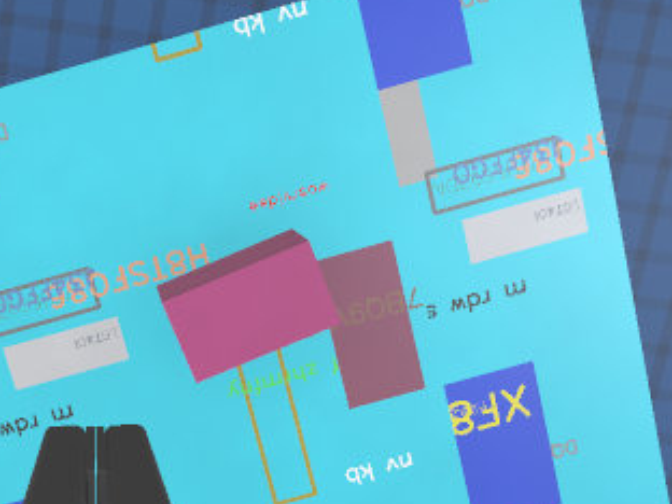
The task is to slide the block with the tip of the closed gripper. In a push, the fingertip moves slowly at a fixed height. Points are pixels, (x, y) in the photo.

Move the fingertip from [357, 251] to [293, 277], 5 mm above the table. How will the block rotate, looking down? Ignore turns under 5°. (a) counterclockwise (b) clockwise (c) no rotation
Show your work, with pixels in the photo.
In the photo, it goes mostly left.
The center of mass is at [245, 303]. Projected to the push's height, it's at [242, 299].
The push's line passes through the center of mass.
Pushing left, through the center of mass, slides it with almost no turn.
Answer: c
